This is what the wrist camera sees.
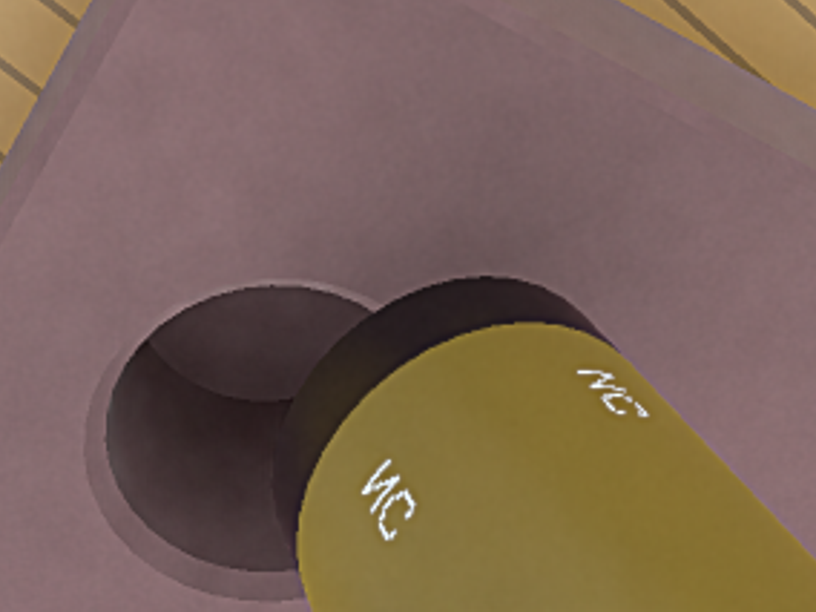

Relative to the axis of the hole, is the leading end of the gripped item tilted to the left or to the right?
left
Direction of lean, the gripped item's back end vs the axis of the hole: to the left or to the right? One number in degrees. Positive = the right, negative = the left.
14
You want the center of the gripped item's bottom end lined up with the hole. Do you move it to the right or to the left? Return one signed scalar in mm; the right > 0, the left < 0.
-16.3
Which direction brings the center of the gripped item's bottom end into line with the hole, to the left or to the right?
left
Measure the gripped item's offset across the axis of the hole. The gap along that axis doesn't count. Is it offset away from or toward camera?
Toward
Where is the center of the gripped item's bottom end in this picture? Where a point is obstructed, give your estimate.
(442, 431)
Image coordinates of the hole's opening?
(274, 446)
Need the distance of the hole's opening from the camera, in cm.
13.9 cm
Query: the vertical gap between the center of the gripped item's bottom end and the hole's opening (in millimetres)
13.7 mm
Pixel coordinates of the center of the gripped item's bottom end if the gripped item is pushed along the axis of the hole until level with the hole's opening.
(421, 342)
